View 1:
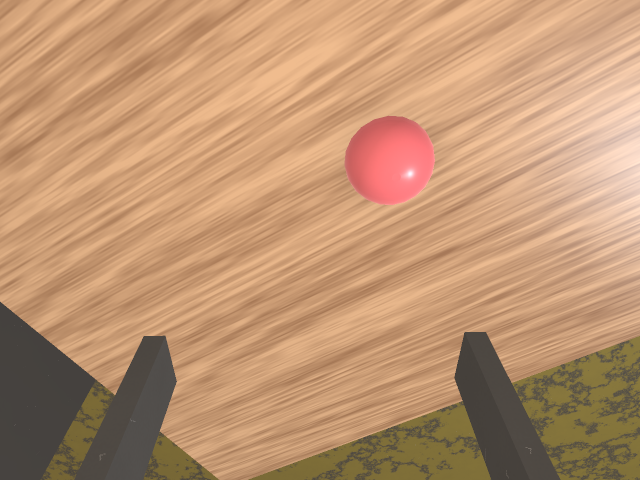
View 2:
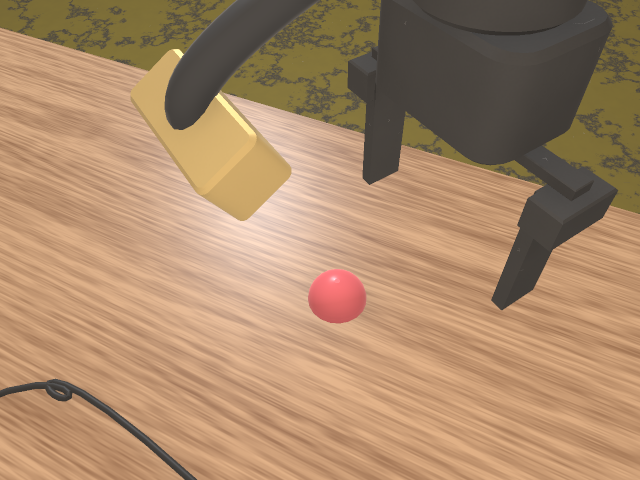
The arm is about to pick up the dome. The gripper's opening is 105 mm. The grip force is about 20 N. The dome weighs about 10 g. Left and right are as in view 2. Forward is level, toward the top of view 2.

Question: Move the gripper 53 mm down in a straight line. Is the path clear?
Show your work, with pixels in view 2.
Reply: Path of the gripper's tip: (439, 229) to (427, 283)
Height above the table: 72 mm to 19 mm
Nothing is in the way.
Answer: Yes
